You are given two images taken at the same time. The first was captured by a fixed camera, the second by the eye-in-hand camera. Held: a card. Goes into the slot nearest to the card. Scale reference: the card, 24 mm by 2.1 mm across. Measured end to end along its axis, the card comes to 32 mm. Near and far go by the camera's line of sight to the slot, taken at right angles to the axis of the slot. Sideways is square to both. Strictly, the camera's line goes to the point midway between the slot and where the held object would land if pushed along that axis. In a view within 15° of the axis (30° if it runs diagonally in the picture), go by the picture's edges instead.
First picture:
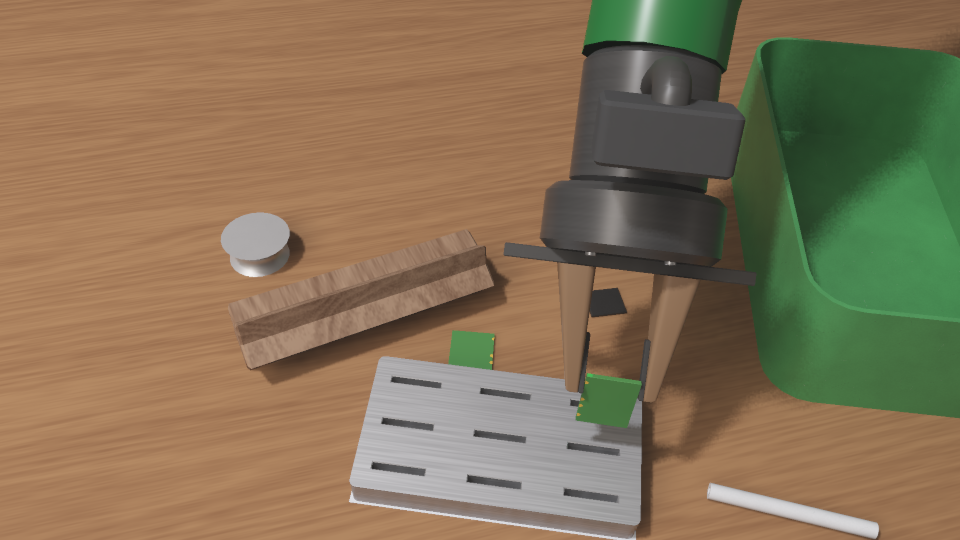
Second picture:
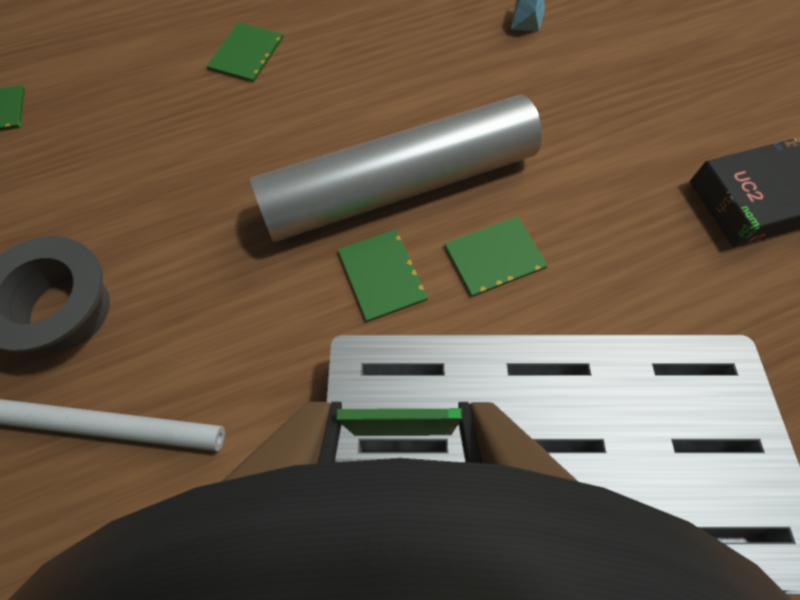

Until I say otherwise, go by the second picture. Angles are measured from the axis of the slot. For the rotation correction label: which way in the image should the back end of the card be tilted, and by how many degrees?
Right, 2°
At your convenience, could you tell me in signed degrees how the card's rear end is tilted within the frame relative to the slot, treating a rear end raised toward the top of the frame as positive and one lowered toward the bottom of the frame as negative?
-9°
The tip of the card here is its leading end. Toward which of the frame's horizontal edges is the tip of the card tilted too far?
Toward the top edge
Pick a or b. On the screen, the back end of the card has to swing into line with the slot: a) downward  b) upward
b
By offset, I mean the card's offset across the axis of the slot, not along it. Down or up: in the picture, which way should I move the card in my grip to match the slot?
up
